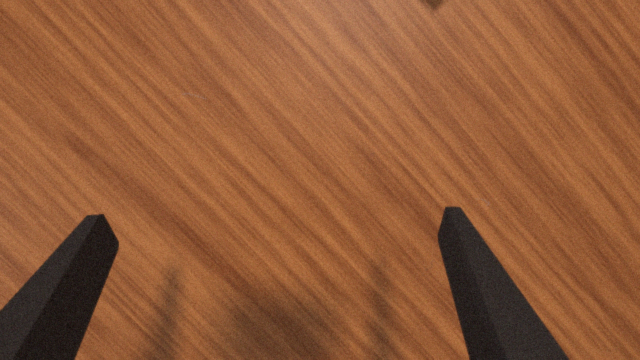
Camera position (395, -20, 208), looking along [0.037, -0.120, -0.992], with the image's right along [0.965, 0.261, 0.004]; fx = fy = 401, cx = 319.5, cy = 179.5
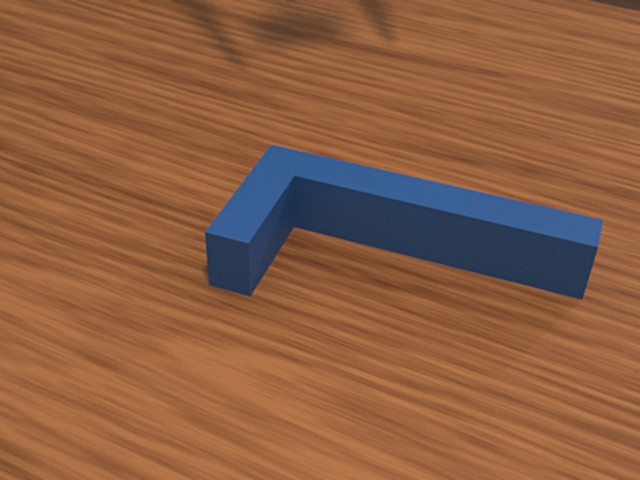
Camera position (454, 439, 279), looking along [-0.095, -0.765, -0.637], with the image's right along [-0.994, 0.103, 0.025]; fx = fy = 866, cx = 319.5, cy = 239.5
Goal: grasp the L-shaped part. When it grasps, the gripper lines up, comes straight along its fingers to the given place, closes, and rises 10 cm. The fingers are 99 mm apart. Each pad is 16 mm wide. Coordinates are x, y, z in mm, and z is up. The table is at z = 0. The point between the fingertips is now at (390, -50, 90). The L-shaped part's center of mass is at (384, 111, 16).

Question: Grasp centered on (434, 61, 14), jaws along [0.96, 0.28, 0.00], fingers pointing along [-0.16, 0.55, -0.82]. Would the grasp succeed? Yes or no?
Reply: No
